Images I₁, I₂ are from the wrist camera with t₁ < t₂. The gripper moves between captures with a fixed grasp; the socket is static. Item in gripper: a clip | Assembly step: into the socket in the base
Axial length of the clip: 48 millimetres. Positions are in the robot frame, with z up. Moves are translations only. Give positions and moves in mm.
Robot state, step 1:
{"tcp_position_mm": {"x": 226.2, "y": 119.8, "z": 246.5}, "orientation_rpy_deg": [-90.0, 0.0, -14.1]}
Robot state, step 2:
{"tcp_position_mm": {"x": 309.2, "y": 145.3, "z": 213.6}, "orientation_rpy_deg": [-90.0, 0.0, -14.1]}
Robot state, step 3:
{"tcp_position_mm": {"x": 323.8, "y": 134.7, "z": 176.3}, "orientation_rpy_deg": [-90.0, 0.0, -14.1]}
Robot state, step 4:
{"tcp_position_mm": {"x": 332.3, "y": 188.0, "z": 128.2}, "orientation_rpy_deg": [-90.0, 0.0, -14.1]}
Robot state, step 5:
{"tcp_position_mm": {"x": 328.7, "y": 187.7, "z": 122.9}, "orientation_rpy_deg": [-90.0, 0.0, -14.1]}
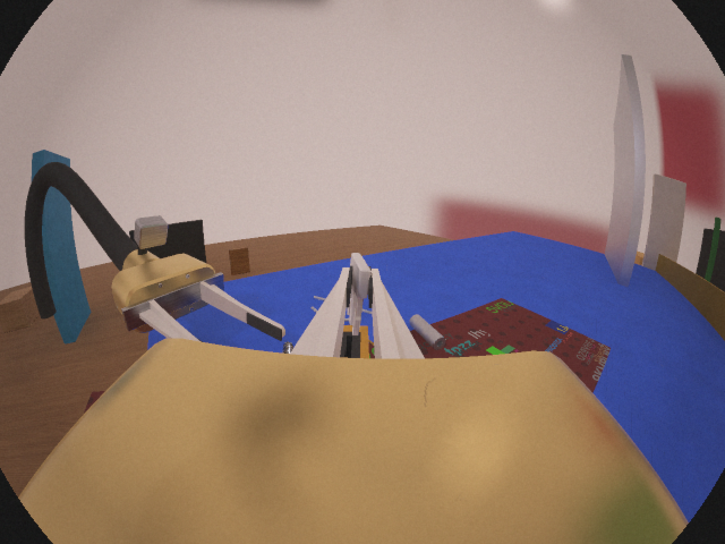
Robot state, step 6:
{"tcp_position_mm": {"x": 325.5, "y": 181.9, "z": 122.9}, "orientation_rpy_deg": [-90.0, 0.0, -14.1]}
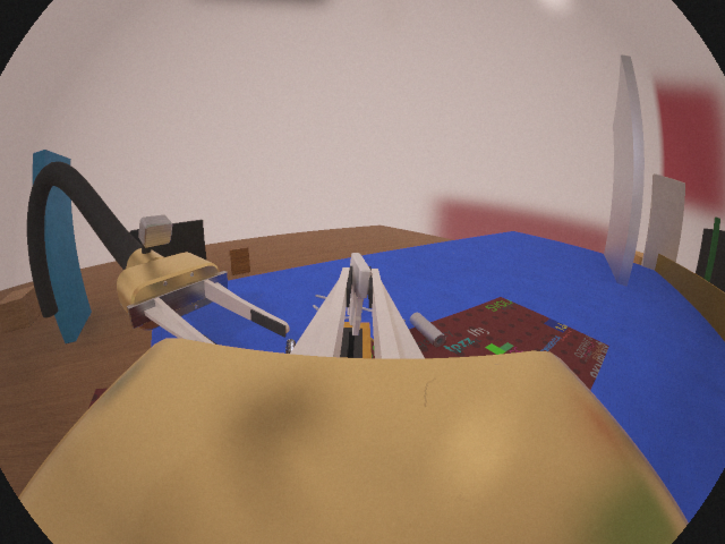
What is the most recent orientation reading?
[-90.0, 0.0, -14.1]
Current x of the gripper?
325.5 mm
